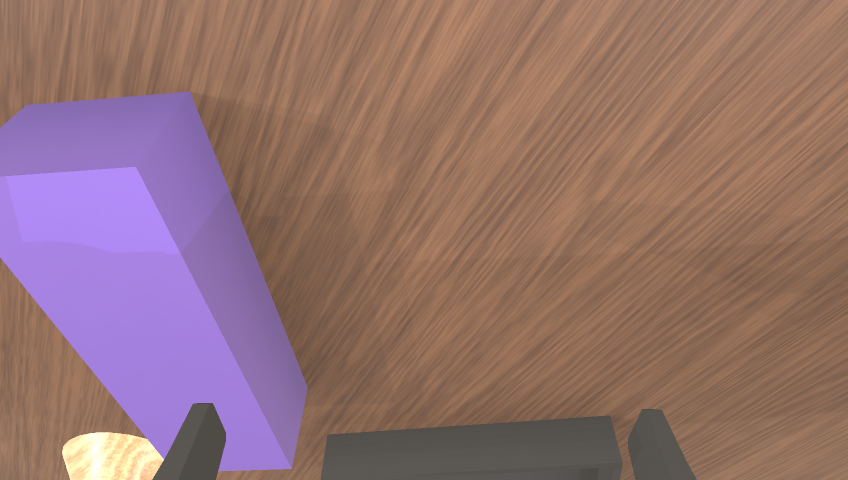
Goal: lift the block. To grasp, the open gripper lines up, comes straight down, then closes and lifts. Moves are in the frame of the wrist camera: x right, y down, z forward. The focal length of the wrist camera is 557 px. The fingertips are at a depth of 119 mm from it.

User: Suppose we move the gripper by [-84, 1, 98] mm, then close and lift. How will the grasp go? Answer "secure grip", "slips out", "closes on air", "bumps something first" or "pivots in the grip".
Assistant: secure grip

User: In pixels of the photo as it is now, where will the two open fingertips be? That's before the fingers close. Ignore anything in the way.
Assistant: [96, 339] and [324, 343]

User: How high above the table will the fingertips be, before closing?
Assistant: 25 mm

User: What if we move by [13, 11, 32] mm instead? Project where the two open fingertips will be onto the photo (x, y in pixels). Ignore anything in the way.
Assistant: [309, 419] and [636, 423]
